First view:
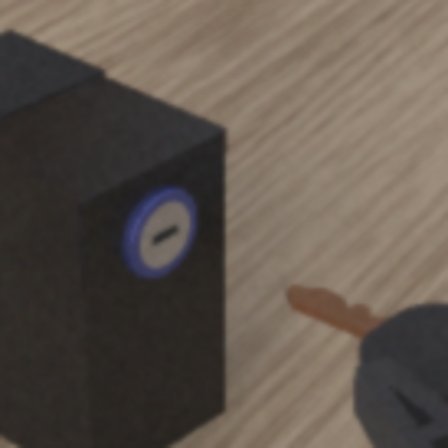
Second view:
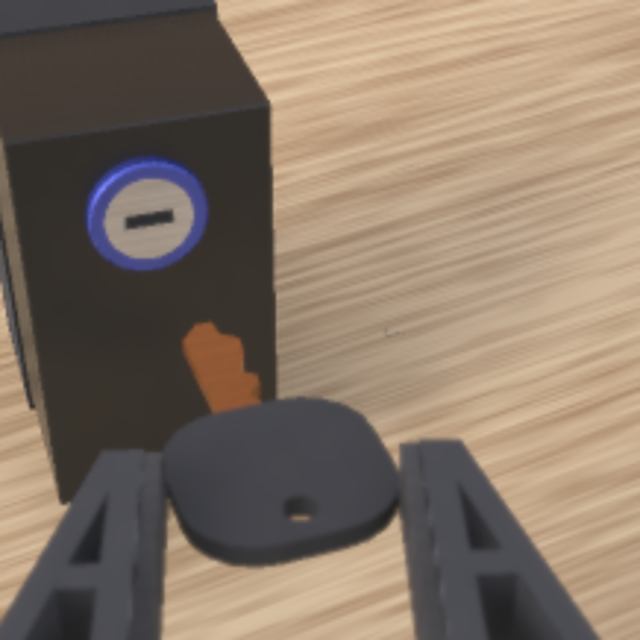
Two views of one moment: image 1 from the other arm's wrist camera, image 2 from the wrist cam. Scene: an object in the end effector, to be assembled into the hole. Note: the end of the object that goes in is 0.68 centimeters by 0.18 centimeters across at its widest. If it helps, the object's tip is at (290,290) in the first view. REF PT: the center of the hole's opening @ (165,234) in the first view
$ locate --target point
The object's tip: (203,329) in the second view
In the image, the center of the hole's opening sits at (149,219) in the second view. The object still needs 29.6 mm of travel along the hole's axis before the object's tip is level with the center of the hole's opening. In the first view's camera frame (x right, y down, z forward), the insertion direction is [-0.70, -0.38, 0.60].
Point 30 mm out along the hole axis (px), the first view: (289,296)
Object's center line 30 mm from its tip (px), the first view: (434,351)
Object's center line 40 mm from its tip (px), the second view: (302,522)
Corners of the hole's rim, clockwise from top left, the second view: (123,216), (173,208), (174,221), (125,230)
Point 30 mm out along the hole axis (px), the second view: (199,336)
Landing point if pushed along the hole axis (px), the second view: (154,214)
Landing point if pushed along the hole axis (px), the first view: (167,230)
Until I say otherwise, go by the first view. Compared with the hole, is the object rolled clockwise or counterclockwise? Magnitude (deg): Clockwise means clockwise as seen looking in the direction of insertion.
Counterclockwise, 1°
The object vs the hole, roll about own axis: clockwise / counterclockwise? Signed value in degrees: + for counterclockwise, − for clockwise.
+1
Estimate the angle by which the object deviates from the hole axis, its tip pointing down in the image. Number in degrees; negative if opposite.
+3
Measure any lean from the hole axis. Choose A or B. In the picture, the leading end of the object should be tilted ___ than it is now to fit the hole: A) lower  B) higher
B
